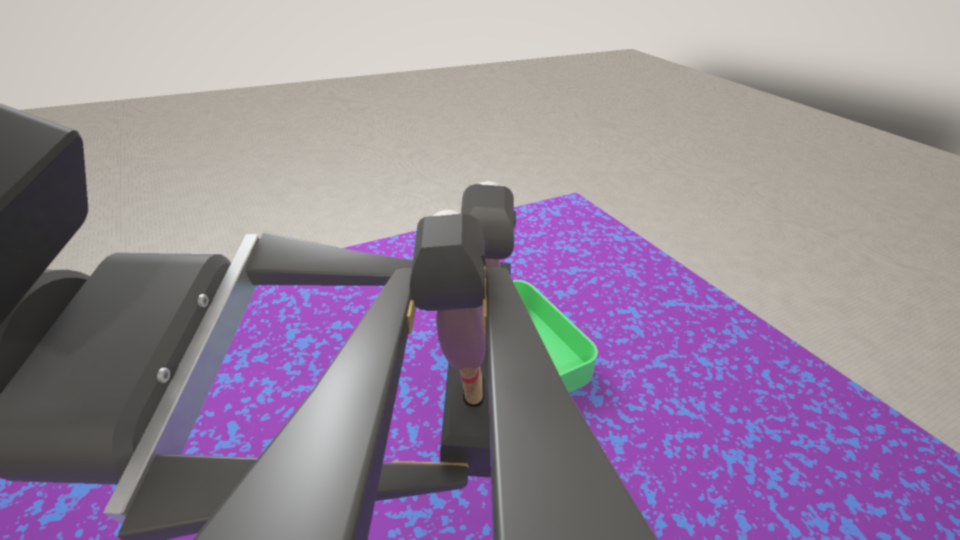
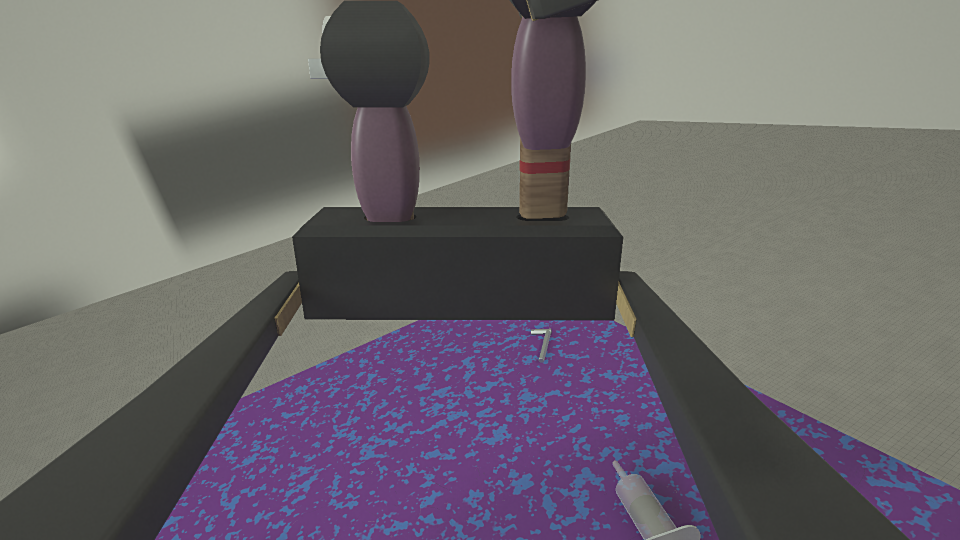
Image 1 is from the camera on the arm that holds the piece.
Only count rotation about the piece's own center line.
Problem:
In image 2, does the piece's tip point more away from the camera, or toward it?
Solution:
Away
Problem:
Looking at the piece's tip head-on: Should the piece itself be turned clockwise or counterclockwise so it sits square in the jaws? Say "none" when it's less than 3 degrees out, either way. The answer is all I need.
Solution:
none
